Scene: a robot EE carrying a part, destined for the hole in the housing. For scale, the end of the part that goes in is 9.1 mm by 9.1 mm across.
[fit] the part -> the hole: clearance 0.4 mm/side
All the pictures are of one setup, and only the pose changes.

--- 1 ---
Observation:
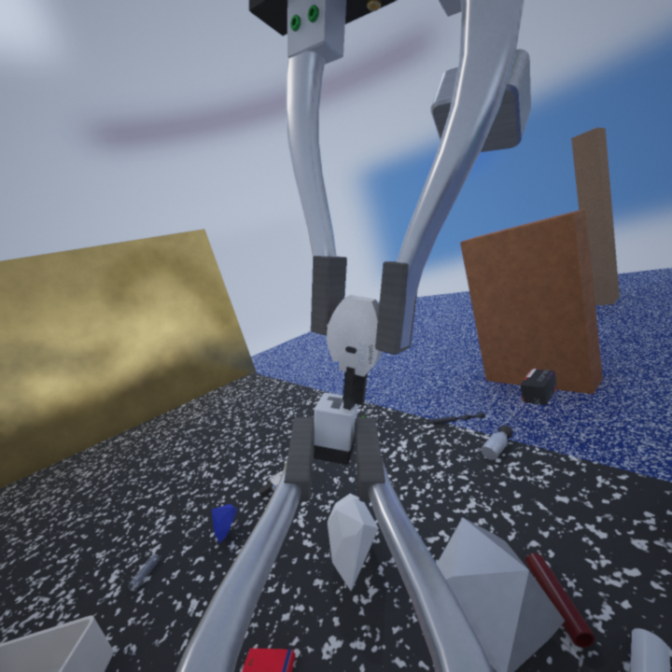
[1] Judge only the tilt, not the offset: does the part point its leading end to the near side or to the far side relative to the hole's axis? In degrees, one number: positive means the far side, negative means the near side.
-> +4

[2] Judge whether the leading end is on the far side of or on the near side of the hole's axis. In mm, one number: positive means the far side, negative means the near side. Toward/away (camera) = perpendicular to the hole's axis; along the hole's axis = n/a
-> -1.2

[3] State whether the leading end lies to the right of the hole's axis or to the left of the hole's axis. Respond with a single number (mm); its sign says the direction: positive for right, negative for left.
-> +5.7
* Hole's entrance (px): (337, 403)
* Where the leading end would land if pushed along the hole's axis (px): (350, 405)

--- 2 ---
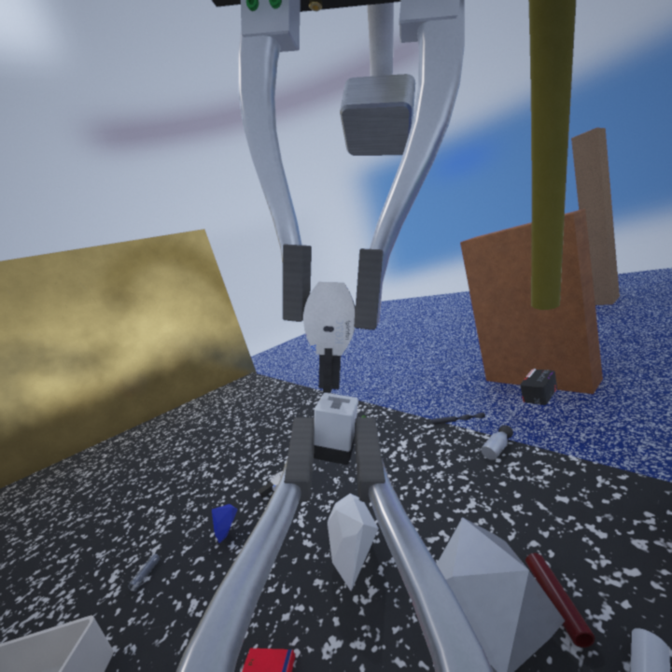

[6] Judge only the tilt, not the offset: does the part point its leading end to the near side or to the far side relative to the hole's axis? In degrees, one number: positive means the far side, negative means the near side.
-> -10

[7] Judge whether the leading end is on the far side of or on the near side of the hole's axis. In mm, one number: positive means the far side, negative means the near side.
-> +2.5

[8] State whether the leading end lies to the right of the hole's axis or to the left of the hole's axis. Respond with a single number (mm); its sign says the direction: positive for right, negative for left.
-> -4.1
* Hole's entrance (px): (337, 403)
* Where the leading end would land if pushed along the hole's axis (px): (327, 399)

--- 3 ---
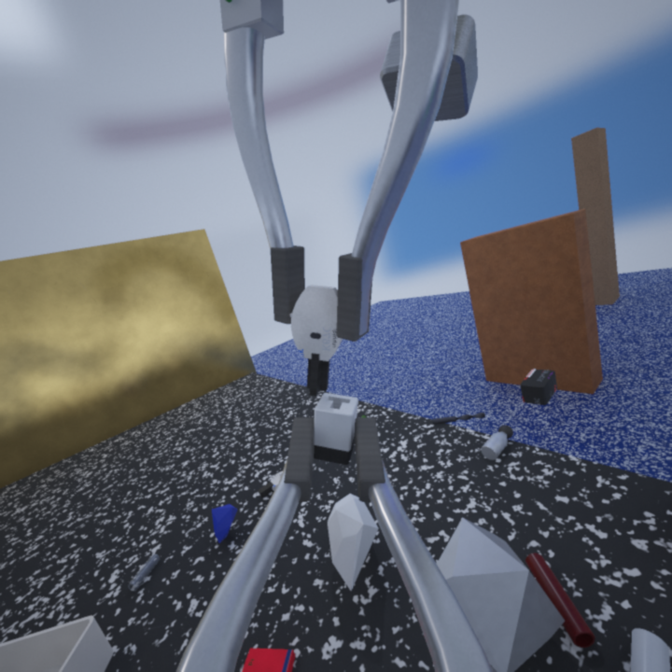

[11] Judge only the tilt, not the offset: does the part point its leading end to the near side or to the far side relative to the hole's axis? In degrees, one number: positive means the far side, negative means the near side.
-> 0

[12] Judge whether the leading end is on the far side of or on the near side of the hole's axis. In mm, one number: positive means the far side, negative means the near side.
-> +4.6

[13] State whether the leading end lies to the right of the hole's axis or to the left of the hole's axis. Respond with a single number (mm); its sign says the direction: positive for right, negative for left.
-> -9.6
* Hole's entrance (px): (337, 403)
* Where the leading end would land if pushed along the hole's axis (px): (315, 396)

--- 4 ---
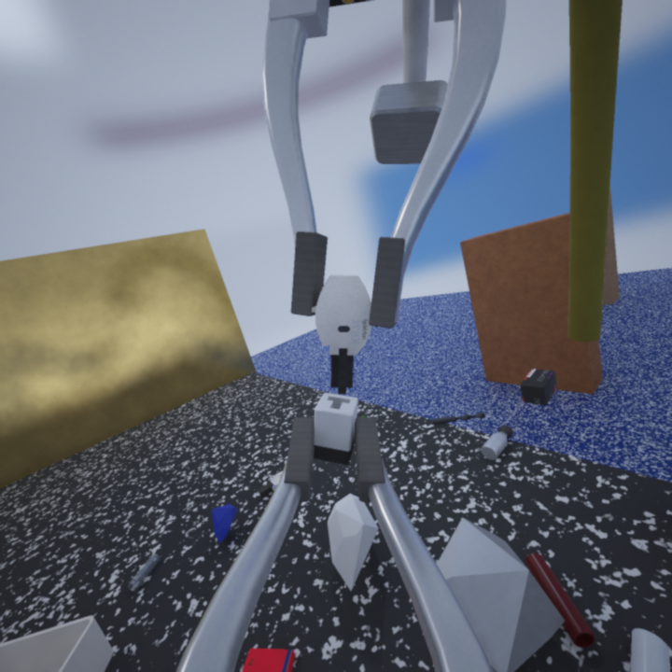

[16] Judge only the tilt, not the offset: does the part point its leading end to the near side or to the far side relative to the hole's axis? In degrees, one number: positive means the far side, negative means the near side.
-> -1

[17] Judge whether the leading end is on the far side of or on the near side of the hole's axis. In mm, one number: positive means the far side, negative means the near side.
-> -3.4

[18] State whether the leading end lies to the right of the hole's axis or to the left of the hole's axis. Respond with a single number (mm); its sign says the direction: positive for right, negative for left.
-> +1.5
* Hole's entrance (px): (337, 403)
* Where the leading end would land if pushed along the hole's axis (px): (340, 407)

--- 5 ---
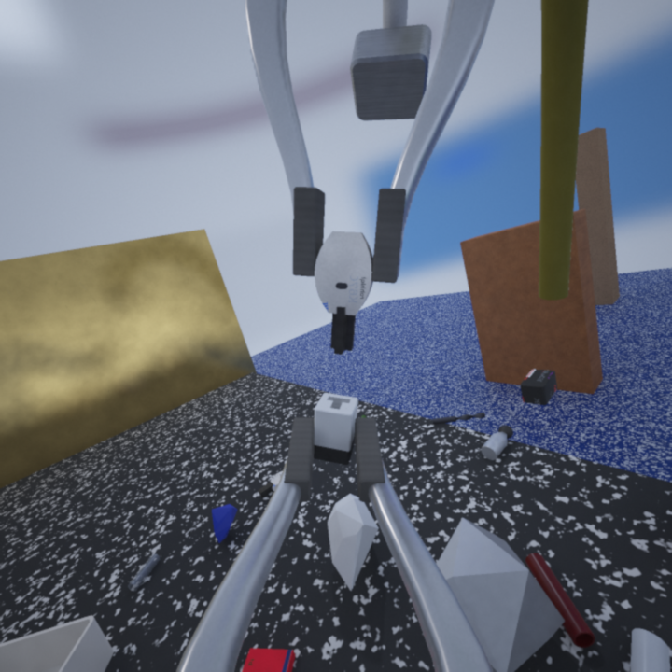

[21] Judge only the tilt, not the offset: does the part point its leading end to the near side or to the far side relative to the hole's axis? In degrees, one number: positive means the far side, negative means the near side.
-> 0

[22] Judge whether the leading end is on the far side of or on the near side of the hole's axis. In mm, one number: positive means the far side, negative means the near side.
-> 0.0

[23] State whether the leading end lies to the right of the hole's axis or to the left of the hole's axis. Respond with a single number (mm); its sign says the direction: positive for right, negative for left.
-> 0.0
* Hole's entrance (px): (337, 403)
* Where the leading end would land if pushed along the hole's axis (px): (337, 403)

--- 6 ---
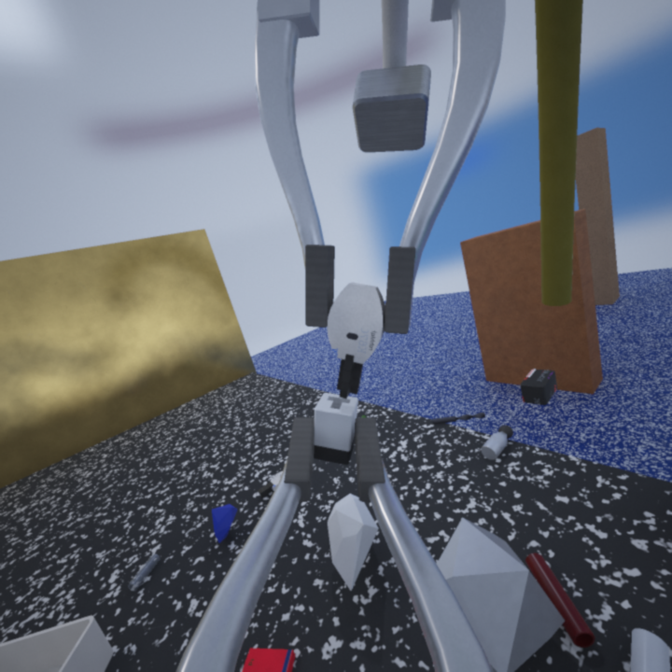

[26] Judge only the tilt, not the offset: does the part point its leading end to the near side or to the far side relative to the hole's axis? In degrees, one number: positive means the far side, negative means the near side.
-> +1

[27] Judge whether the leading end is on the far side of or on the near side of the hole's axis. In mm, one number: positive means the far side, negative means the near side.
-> -0.7

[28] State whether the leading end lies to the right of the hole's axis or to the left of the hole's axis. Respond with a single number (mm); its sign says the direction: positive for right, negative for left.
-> +3.3
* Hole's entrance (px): (337, 403)
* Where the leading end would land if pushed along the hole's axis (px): (344, 404)

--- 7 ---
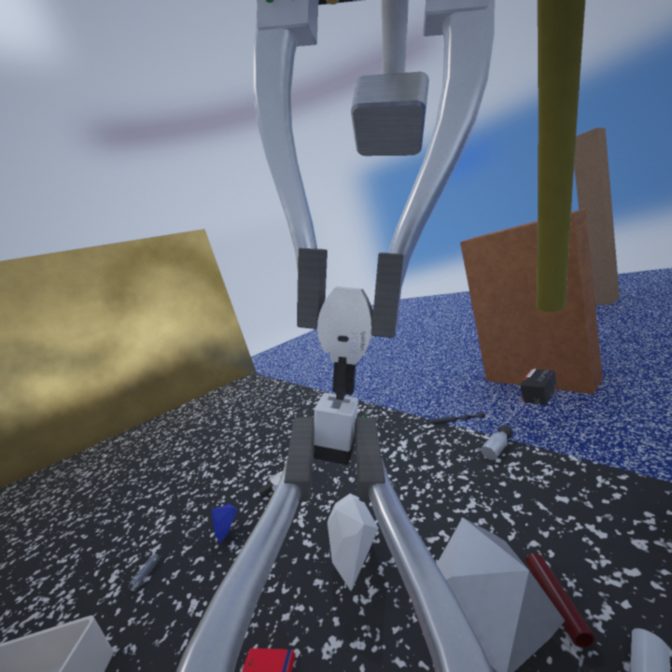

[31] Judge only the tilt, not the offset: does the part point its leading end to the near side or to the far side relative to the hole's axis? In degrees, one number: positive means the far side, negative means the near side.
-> 0

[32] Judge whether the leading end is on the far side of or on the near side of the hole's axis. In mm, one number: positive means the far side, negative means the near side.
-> +1.4

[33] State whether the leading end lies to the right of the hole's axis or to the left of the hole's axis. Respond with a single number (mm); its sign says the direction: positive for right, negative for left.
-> +1.7
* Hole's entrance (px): (337, 403)
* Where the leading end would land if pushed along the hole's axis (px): (341, 401)

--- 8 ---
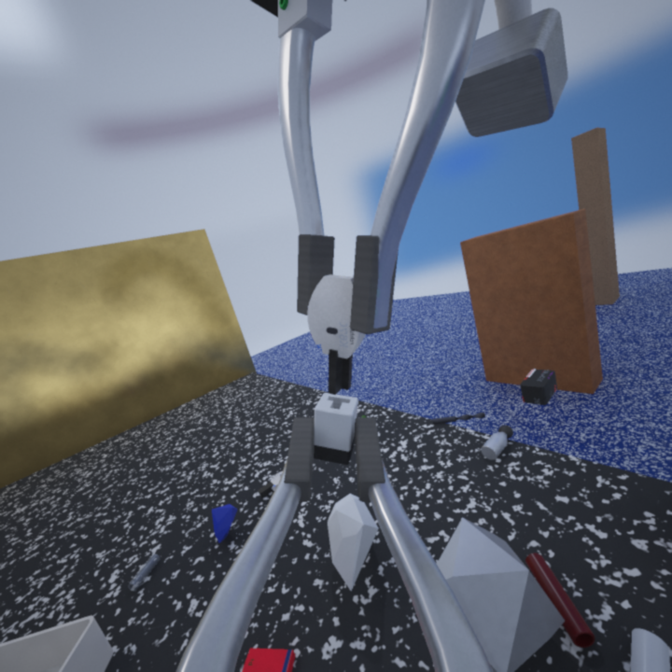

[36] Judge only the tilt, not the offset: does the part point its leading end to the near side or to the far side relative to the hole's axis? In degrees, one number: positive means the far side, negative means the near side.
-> +3

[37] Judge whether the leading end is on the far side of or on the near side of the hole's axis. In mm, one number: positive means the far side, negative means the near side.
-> -3.5

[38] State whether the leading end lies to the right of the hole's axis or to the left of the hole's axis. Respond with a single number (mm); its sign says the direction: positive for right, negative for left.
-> -0.6
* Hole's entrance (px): (337, 403)
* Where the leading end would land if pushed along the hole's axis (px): (335, 407)
